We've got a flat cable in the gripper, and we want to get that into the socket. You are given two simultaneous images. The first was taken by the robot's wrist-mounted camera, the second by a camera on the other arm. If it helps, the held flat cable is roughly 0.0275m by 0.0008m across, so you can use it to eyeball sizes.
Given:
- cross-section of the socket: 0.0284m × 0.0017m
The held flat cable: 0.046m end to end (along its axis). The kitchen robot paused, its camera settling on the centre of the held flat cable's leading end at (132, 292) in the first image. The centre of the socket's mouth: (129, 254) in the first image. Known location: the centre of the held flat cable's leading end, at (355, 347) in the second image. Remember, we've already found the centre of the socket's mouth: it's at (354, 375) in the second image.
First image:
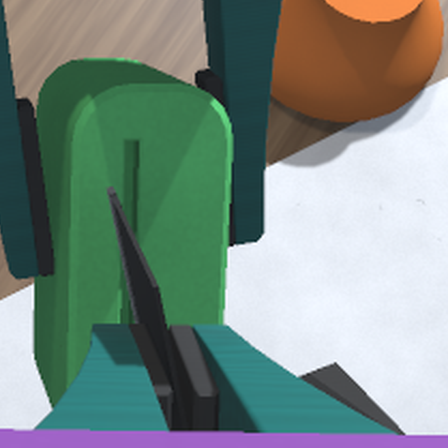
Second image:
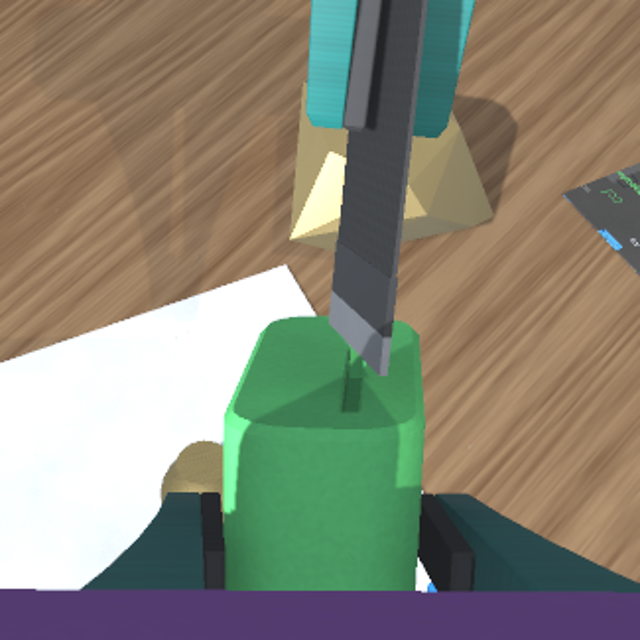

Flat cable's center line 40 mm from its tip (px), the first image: (176, 405)
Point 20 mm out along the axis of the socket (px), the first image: (160, 292)
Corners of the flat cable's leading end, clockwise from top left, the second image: (329, 323), (335, 323), (386, 375), (378, 375)
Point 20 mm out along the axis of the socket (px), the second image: (360, 188)
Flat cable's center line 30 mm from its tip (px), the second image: (384, 65)
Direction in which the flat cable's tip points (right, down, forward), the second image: [-0.05, 0.94, 0.32]
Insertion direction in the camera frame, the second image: [0.02, 0.94, 0.34]
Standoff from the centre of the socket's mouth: 2 mm
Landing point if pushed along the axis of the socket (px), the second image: (354, 365)
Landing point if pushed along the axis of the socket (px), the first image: (129, 288)
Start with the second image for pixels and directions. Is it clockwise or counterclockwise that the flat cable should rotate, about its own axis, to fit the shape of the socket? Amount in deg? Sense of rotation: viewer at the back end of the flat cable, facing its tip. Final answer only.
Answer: Clockwise, 14°
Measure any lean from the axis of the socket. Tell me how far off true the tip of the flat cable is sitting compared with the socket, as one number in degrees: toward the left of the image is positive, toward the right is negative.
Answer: 4°
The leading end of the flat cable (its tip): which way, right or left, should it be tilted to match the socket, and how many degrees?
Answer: Right, 4°
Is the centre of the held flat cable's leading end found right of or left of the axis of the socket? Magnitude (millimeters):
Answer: 0 mm
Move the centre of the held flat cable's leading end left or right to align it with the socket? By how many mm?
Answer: 0 mm
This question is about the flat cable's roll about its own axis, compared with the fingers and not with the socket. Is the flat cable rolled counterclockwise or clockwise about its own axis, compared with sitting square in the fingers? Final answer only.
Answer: Counterclockwise
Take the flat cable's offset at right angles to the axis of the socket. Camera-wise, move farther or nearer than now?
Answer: Nearer
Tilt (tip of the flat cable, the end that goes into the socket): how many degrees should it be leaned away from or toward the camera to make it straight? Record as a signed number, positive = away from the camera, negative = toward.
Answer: 2°
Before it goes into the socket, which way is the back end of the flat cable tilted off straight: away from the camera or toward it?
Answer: The back end is tilted 2° away from the camera.
